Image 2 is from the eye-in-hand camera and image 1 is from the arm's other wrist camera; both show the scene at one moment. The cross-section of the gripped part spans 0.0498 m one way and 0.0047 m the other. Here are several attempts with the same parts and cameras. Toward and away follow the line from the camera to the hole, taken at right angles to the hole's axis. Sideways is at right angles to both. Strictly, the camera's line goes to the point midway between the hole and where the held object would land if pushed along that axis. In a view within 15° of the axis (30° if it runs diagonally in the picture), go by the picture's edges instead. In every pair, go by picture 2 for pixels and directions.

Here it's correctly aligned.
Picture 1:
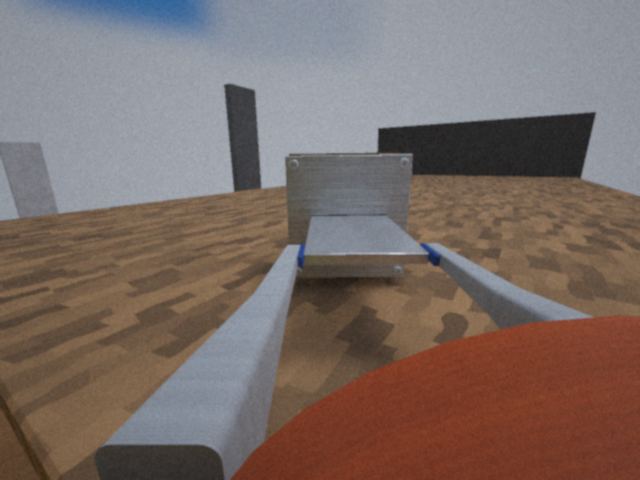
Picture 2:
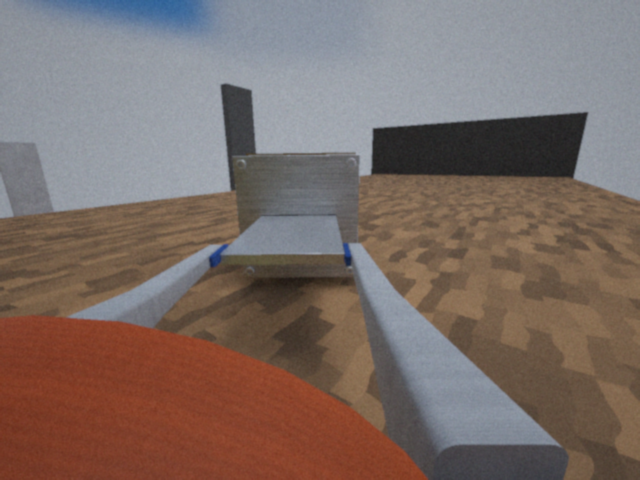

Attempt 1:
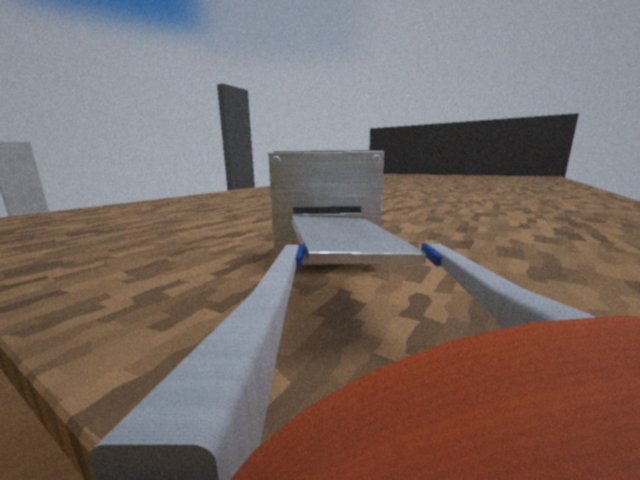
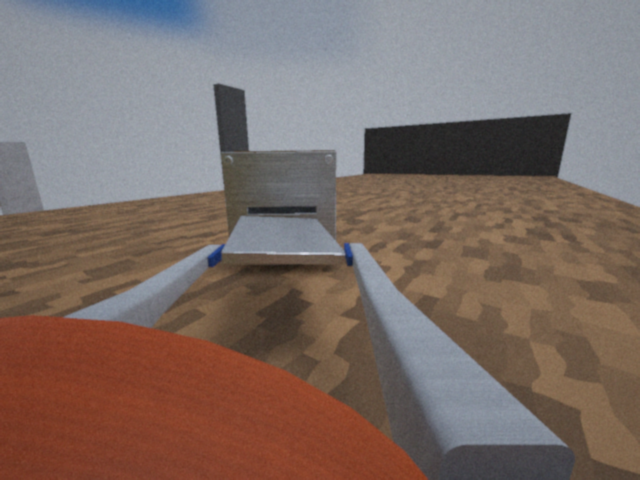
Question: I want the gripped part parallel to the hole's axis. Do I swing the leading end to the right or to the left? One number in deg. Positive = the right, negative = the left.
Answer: 9
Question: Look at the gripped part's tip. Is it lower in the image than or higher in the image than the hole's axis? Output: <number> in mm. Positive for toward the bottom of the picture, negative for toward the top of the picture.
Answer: 4
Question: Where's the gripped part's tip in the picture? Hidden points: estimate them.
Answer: [279, 220]
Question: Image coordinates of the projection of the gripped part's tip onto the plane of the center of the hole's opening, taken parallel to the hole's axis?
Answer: [283, 215]

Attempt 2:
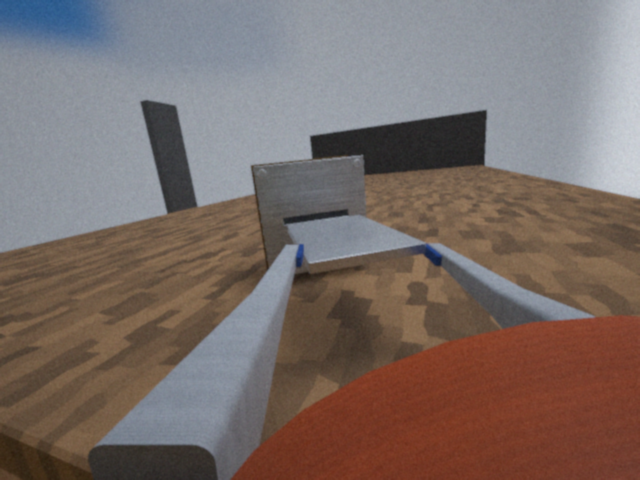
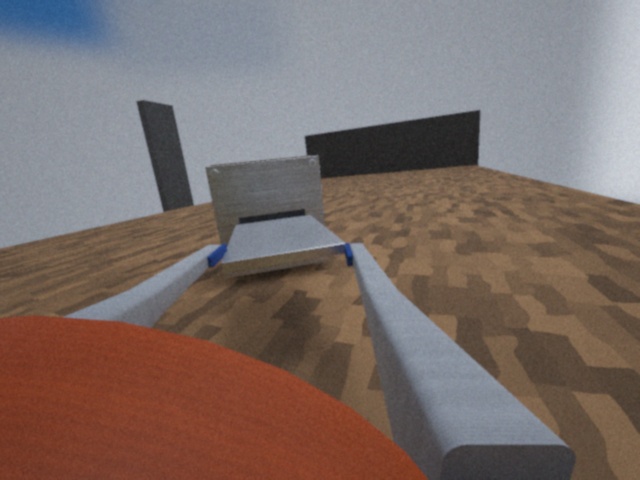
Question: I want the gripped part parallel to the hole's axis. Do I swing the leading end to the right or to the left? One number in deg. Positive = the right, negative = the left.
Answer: 0
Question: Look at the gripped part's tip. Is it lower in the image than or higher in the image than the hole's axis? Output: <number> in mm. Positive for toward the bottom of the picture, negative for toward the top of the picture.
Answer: 0
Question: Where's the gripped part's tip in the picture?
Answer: [274, 223]
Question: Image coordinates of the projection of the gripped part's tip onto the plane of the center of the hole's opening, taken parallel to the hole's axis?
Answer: [272, 217]

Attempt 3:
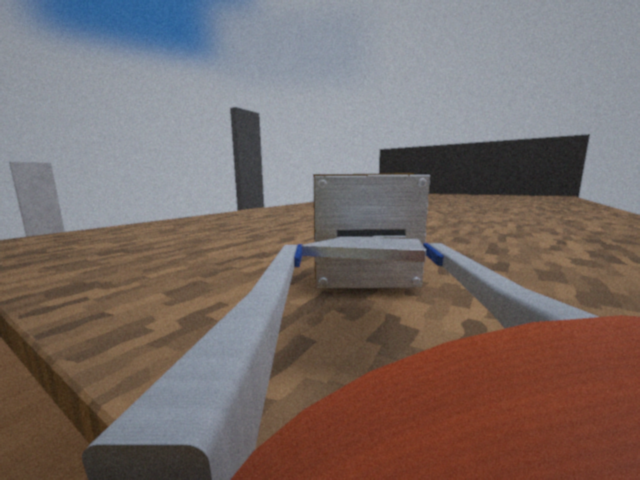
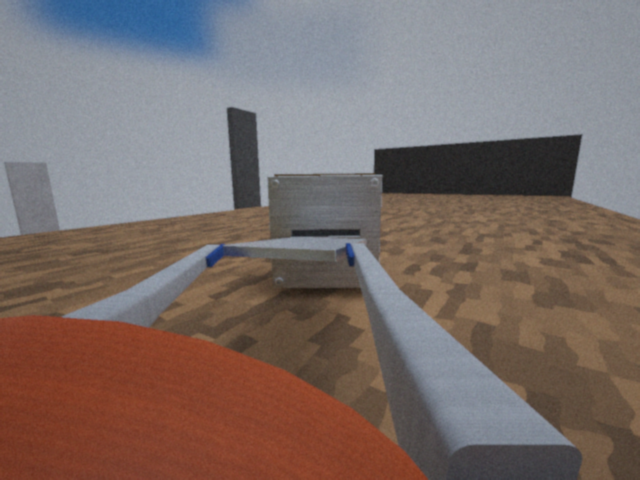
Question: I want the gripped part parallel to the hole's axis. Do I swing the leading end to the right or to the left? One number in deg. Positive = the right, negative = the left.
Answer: -17
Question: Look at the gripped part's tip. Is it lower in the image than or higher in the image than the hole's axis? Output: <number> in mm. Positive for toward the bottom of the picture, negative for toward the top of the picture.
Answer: 2
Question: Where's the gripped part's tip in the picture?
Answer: [329, 241]
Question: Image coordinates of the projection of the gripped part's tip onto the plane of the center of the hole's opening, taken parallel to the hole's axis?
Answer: [328, 236]

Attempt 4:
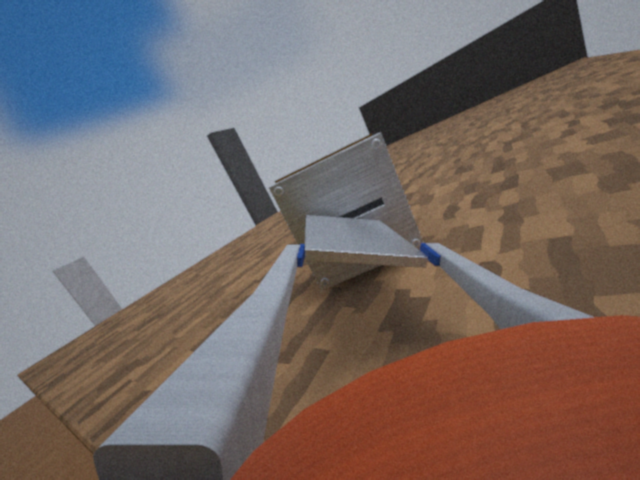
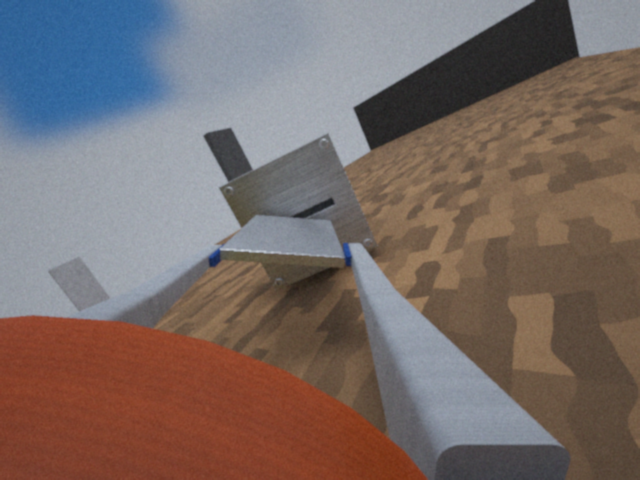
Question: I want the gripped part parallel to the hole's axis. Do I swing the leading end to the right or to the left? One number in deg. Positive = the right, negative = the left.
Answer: 3
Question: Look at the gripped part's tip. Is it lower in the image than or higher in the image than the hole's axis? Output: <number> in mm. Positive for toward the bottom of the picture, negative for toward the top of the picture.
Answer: 2
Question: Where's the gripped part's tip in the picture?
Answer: [293, 221]
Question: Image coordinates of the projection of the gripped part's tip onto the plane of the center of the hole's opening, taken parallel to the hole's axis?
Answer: [294, 219]

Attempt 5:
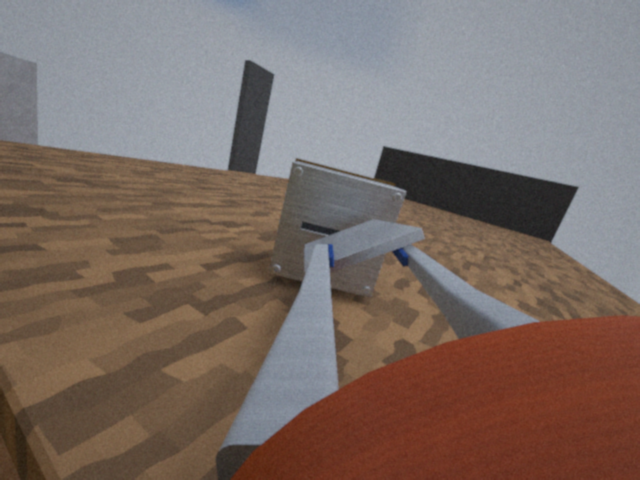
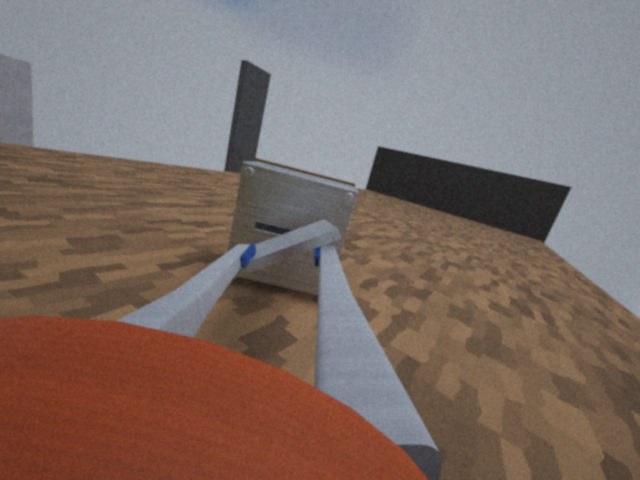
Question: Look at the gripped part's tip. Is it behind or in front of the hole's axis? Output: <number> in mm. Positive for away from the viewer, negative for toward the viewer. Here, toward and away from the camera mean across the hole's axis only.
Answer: -3
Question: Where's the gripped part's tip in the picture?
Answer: [291, 235]
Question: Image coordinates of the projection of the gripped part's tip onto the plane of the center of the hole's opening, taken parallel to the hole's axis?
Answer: [292, 230]
